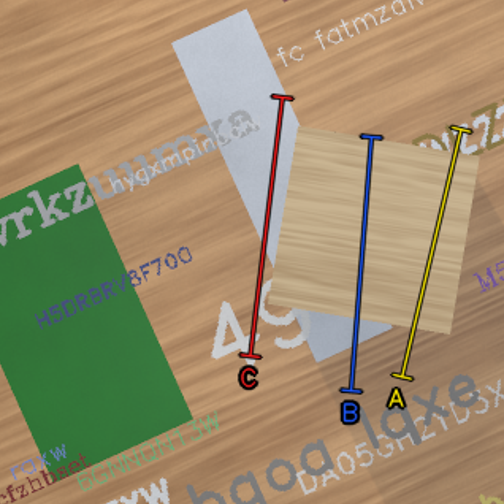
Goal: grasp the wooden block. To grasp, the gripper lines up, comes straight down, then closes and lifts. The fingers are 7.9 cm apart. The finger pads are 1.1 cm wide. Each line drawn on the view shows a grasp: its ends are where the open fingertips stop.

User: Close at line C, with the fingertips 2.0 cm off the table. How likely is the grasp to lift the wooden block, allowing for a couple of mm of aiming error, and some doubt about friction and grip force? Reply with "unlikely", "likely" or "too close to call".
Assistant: unlikely
